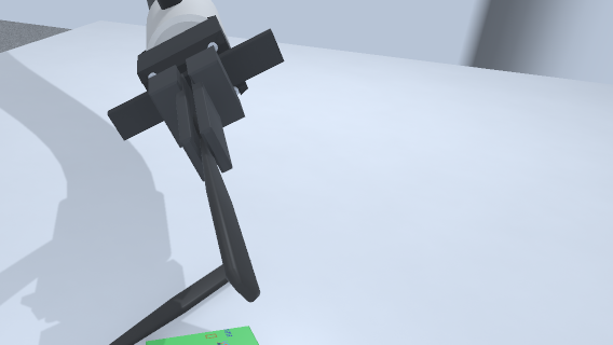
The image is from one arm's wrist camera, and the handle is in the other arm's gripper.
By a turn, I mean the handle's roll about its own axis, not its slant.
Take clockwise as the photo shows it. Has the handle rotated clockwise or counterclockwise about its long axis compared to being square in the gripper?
counterclockwise
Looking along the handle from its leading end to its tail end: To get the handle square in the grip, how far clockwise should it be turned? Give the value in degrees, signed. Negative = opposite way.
15
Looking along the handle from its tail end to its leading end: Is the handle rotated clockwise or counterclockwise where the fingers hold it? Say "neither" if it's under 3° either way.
clockwise
